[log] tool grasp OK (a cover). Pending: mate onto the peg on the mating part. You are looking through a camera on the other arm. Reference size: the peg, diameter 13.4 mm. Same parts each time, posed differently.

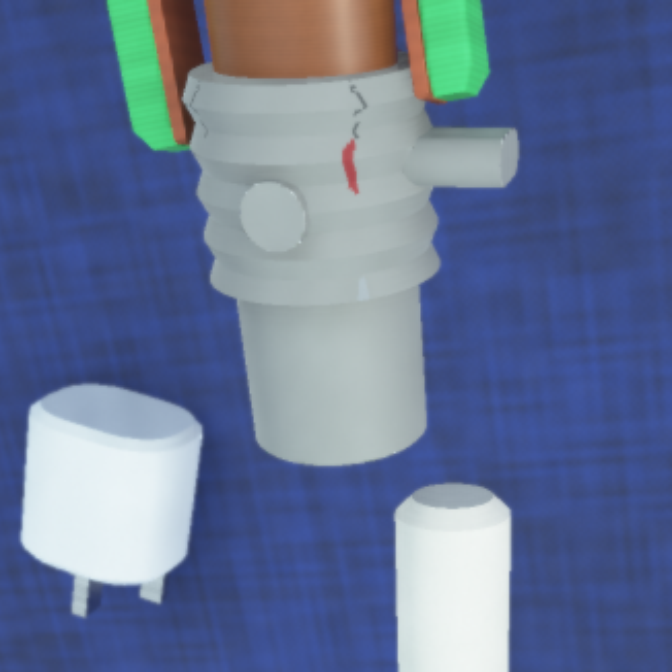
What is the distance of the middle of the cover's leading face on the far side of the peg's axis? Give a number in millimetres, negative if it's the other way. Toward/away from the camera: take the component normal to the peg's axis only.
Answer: 4

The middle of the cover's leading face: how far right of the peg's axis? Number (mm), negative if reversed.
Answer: -13
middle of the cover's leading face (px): (341, 429)
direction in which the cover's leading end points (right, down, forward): [0.04, 0.85, 0.53]

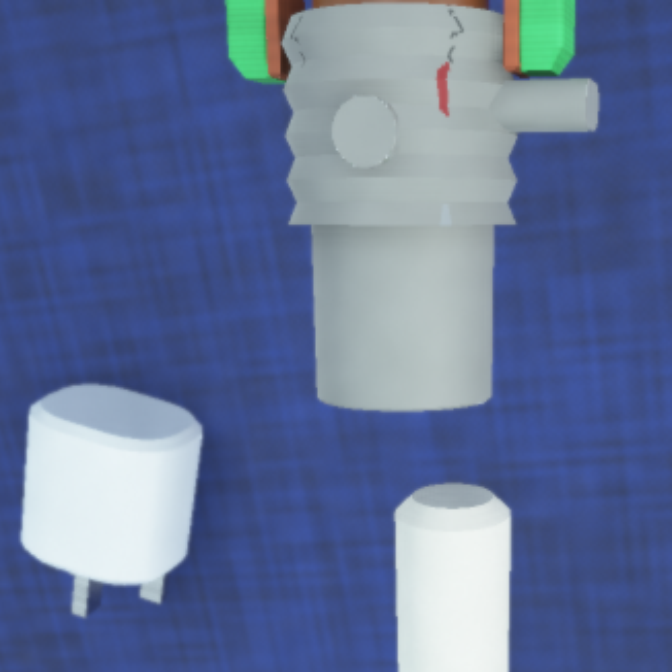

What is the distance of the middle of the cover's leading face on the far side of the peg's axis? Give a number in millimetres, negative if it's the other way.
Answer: 2

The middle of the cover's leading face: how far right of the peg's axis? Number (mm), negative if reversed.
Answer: -5
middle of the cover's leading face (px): (404, 397)
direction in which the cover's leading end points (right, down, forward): [0.00, 0.95, 0.30]

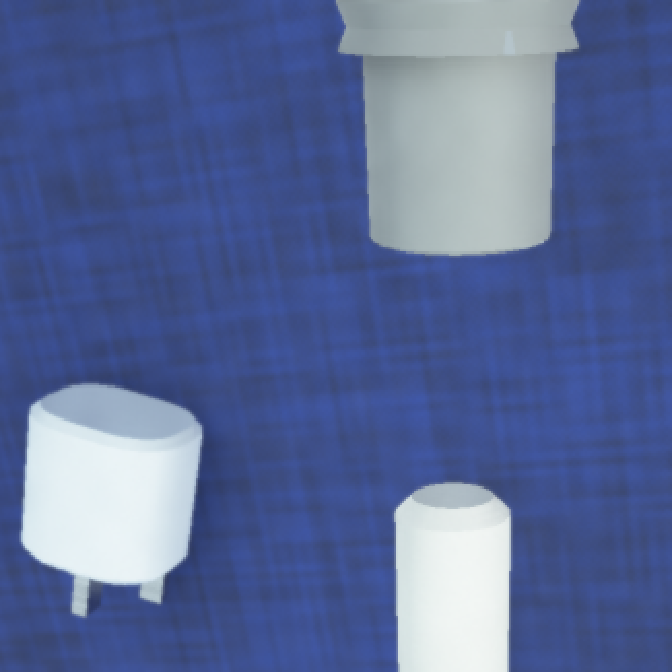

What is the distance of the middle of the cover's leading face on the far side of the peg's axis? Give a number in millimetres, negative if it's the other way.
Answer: 4

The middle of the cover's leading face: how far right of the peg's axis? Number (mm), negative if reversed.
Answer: 1
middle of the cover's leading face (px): (460, 236)
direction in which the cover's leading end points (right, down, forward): [0.01, 0.89, 0.46]

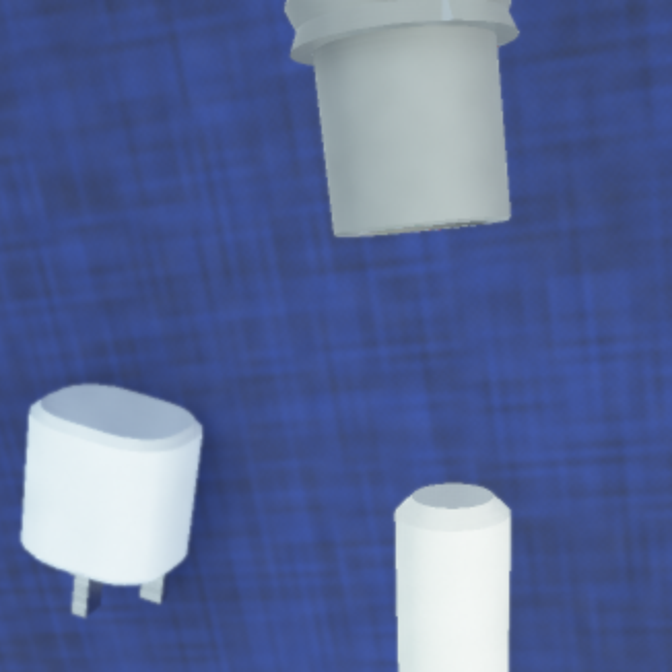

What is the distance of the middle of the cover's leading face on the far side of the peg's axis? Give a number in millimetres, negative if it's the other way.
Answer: 7

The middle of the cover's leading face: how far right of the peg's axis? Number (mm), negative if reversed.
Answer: -3
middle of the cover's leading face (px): (422, 228)
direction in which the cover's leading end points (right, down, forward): [0.10, 0.96, 0.26]

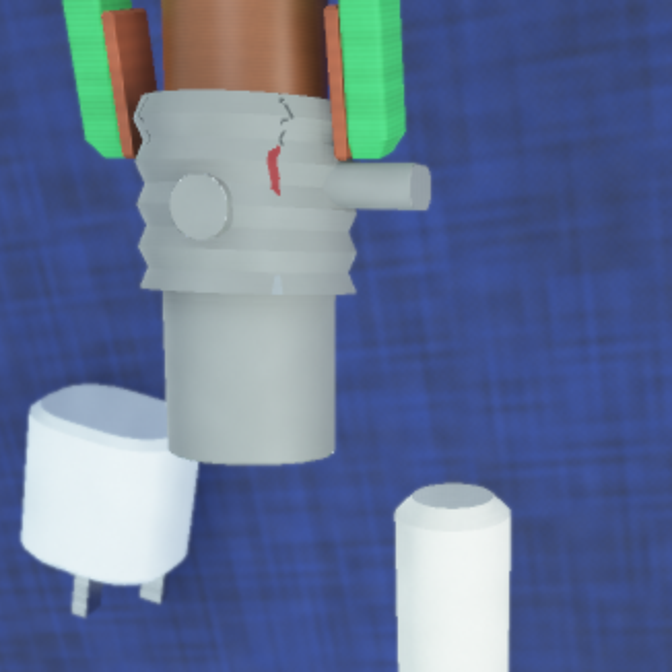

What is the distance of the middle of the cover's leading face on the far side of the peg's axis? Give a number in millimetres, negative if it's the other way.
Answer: 9

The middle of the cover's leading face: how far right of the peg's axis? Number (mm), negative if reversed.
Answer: -23
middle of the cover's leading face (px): (252, 450)
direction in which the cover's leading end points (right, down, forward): [-0.03, 0.96, 0.28]

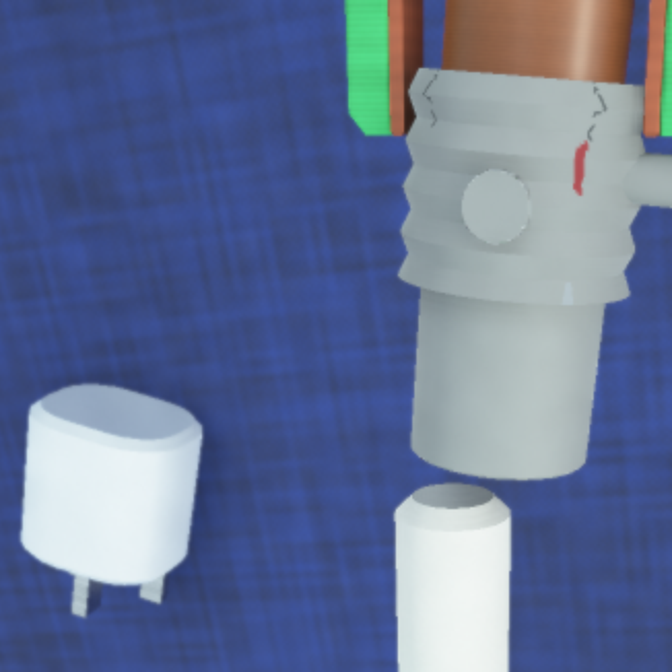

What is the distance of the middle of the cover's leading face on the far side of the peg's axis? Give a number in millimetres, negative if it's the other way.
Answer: -1

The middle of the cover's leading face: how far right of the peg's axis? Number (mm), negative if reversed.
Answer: 5
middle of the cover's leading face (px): (498, 452)
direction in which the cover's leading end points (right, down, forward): [-0.07, 0.91, 0.40]

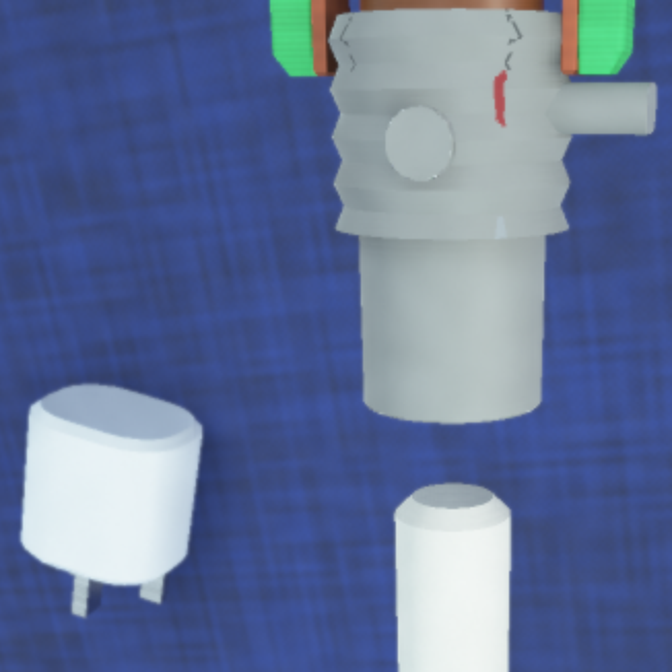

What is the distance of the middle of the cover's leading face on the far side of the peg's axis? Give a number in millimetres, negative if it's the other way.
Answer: 0

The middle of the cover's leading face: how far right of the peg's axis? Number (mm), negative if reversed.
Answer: 0
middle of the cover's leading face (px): (452, 401)
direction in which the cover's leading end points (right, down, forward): [0.00, 0.92, 0.39]
